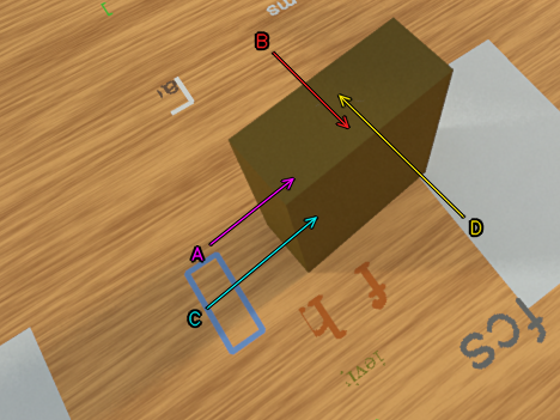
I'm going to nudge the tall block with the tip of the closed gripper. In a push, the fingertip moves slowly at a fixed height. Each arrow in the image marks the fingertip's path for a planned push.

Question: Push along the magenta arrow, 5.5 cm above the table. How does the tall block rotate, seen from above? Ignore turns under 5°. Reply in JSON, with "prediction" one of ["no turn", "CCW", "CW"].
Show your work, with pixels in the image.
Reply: The push goes from (210, 244) to (292, 179).
In the image, it goes mostly right.
The center of mass is at (346, 159). Projected to the push's height, it's at (345, 137).
The push's line passes through the center of mass.
Pushing right, through the center of mass, slides it with almost no turn.
Answer: {"prediction": "no turn"}
